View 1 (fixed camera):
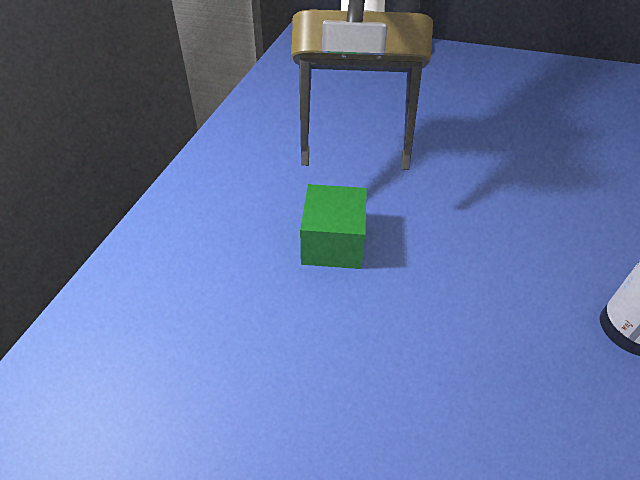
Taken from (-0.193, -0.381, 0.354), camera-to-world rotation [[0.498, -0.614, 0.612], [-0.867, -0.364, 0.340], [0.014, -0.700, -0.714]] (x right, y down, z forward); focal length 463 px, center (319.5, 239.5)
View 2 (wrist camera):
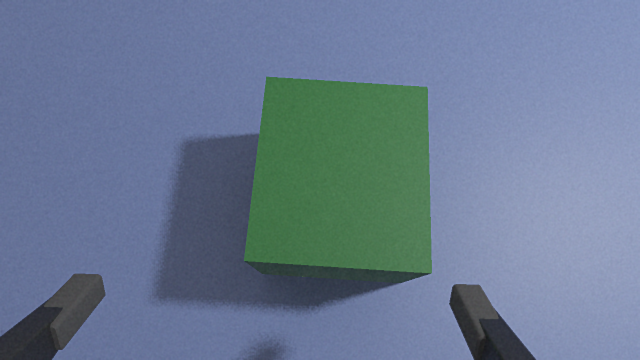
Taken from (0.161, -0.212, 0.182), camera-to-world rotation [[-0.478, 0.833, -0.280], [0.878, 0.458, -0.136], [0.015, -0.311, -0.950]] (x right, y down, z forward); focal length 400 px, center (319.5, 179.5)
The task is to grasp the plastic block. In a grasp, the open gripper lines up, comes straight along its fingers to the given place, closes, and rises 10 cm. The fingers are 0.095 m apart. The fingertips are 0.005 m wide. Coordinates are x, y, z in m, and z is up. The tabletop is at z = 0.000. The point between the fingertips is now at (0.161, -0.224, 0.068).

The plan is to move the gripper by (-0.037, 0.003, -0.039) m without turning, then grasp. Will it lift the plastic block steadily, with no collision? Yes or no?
Yes
